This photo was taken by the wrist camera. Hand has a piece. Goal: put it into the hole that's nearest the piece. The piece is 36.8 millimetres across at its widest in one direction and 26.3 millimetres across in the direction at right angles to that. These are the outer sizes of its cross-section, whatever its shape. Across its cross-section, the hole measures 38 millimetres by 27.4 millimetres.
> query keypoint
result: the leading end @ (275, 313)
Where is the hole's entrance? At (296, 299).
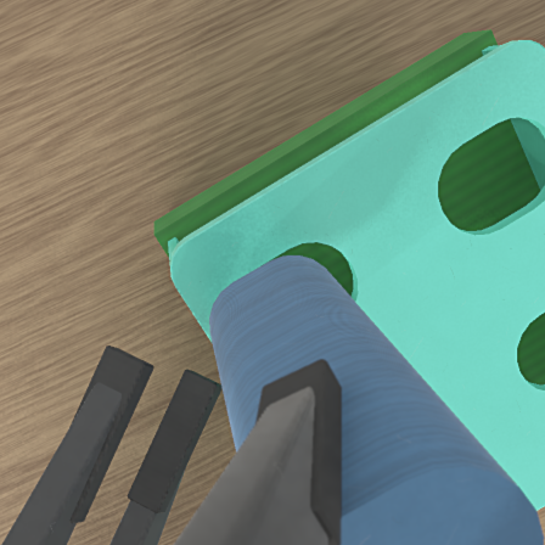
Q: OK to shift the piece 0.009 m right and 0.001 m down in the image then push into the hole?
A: Yes. It's already straight, so go ahead.
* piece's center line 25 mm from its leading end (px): (287, 338)
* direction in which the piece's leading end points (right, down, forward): [-0.19, -0.38, 0.90]
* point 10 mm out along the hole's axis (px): (301, 307)
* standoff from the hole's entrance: 0.019 m
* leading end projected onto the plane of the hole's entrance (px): (267, 298)
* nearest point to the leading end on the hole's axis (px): (306, 315)
